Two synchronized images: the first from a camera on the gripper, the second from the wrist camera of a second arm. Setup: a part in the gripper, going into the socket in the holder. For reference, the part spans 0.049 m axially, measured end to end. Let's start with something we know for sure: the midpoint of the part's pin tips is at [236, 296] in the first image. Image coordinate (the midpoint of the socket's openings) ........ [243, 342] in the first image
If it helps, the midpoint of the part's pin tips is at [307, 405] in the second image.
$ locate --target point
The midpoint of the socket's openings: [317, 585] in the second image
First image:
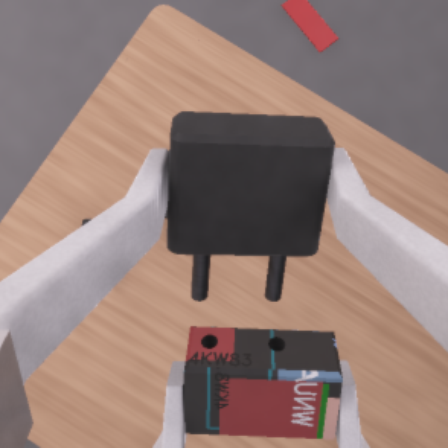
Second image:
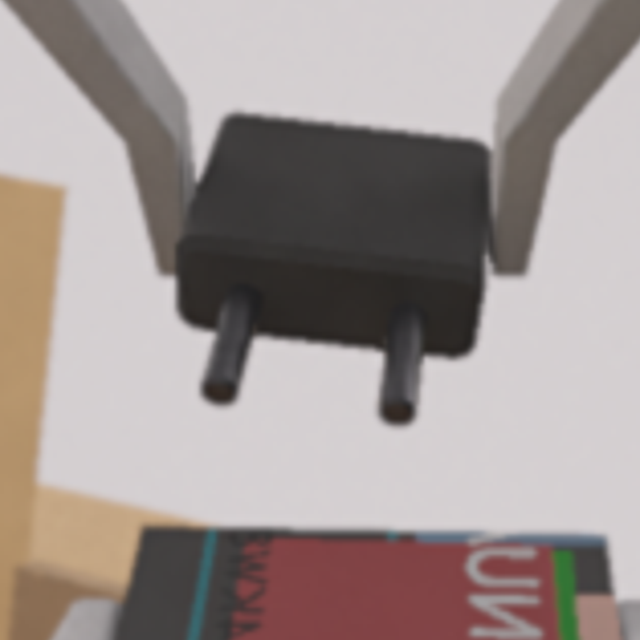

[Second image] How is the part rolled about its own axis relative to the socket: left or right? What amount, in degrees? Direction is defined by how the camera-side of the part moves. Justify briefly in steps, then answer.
Across its tip, its midline runs from [198, 392] to [416, 417]
Matched to the socket, that would run from [199, 399] to [417, 410]
So it's rolled about 5° right
Answer: Right, 5 deg

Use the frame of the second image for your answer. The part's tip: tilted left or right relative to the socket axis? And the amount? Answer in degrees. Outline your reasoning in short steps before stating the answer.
Tip at [307, 405]
30 mm back along its center line: [338, 247]
If it were straight, that would be at [325, 246]
The difference has a component of 12.4 px right
At about 8.18 px/mm, that's 12.4 / 8.18 = 1.5 mm
Its rear end leans asin(1.5 / 30) = 3° that way, so its tip points left
Answer: Left, 3 deg

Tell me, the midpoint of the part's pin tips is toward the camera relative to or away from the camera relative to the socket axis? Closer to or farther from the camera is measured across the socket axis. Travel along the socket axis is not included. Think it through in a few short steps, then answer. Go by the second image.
The second image: tip at [307, 405], socket at [317, 585]
The first image: tip at [236, 296], socket at [243, 342]
Let g be the gap along the axis, d the offset away from the second image's camera, and s the offset to the right in the second image
s ≈ -2.8 mm
In the second image it looks 18.9 mm out along the axis: 0.75 g - 0.66 d - 0.01 s = 18.9
In the first image it looks 10.5 mm out along the axis: 0.66 g + 0.75 d + 0.1 s = 10.5
Solving: g = 21.3 mm, d = -4.4 mm
Answer: Toward

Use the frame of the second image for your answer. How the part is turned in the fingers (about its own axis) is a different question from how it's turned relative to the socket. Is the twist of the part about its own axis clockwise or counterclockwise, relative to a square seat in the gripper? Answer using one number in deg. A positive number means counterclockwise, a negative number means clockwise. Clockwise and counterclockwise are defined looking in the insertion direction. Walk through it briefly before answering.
Across its tip, its midline runs from [198, 392] to [416, 417]
Square in the fingers, that would run from [199, 398] to [417, 411]
So it's rolled about 4° counterclockwise
Answer: 4

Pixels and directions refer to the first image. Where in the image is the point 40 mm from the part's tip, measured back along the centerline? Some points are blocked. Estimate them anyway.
[249, 161]

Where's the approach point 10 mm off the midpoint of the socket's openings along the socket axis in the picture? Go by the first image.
[244, 315]

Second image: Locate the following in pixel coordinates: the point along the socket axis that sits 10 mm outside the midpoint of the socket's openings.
[323, 511]

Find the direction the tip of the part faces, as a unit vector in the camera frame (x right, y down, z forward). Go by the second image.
[-0.09, 0.66, -0.74]

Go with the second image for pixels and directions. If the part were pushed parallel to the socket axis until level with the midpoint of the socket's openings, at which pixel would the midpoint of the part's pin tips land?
[290, 552]

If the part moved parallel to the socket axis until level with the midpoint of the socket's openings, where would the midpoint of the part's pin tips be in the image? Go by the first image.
[234, 357]

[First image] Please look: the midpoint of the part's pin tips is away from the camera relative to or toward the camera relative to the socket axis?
Toward

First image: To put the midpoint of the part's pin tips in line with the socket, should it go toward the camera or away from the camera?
Away
